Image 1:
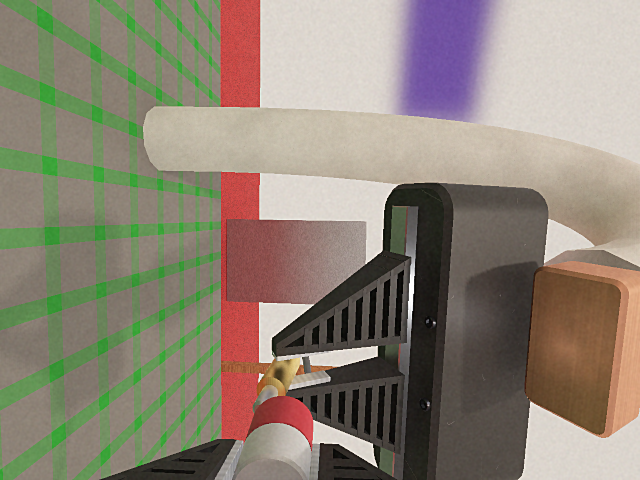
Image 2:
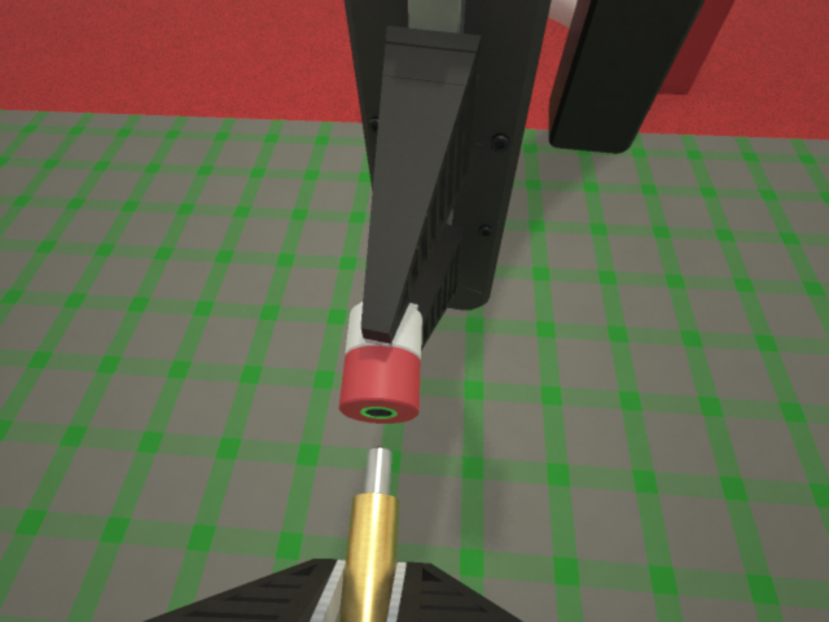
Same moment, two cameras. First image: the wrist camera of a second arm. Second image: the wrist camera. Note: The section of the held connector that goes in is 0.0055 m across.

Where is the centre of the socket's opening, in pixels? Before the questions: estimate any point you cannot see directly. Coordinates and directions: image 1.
(283, 423)
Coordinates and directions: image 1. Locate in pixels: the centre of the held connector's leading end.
(260, 410)
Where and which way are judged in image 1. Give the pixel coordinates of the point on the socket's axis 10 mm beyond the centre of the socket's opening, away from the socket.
(286, 403)
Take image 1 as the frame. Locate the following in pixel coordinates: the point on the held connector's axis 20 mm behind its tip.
(278, 378)
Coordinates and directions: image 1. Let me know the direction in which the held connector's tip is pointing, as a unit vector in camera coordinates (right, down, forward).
[-0.16, 0.11, -0.98]
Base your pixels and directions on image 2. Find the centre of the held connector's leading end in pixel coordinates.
(380, 449)
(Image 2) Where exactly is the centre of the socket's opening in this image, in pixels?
(378, 412)
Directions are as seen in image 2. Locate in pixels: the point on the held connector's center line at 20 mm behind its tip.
(372, 548)
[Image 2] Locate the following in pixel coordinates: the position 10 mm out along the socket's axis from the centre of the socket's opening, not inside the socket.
(375, 460)
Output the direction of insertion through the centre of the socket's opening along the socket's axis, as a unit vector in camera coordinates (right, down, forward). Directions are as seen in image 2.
[0.04, -0.87, 0.50]
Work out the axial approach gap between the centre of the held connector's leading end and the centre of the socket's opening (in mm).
6.0
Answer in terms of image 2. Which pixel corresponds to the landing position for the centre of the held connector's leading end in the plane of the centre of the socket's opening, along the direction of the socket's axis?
(382, 422)
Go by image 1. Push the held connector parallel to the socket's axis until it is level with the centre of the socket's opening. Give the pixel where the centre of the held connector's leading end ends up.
(256, 423)
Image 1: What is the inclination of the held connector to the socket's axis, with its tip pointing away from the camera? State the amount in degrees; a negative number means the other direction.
2
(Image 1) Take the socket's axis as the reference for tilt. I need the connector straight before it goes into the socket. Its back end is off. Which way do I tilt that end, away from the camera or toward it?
Away from the camera.
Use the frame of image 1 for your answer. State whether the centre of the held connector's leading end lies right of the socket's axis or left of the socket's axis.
left
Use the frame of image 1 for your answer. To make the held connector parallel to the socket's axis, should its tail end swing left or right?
left
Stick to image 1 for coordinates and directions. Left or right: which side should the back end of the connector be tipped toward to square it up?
Left
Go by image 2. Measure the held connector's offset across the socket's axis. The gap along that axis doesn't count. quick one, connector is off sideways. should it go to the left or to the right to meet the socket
to the left
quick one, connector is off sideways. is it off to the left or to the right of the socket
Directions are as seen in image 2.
to the right
